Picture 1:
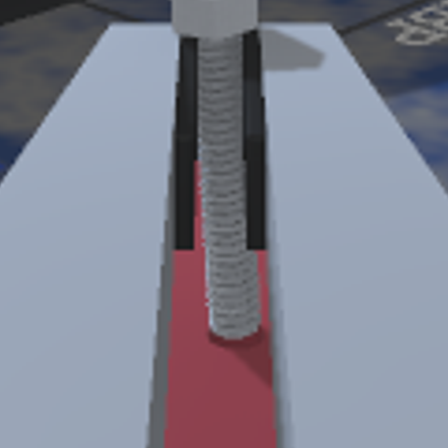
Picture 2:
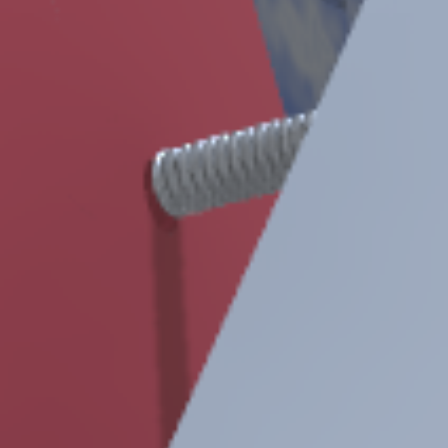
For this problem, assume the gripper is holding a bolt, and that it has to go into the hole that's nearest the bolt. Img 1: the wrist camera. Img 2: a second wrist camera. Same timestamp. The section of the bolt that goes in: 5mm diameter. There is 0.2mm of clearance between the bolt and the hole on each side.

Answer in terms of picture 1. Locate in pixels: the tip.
[235, 323]
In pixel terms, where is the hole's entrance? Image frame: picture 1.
[236, 333]
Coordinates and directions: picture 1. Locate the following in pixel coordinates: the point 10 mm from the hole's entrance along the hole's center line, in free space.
[236, 226]
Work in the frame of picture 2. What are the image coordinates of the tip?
[169, 184]
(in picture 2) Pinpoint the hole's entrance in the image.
[161, 196]
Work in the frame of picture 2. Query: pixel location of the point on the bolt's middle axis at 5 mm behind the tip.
[231, 168]
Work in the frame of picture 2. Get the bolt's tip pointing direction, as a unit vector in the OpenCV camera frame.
[-0.93, 0.26, 0.27]
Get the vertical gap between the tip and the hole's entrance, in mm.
0.4 mm
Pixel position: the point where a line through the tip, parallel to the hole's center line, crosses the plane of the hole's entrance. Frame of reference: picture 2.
[164, 185]
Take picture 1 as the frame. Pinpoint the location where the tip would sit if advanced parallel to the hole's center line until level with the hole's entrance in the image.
[235, 327]
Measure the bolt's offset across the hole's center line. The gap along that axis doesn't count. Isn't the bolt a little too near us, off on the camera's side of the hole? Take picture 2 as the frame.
No
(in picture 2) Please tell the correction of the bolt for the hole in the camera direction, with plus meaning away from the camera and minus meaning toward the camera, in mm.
-0.9 mm
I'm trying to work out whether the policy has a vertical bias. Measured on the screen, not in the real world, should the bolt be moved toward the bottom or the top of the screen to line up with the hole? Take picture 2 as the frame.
Bottom
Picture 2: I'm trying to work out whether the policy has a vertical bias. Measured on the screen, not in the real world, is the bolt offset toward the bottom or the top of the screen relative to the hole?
Top
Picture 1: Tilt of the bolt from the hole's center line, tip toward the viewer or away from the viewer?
Away
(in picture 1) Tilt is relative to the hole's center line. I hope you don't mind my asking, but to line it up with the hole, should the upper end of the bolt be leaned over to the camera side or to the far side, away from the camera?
Far side
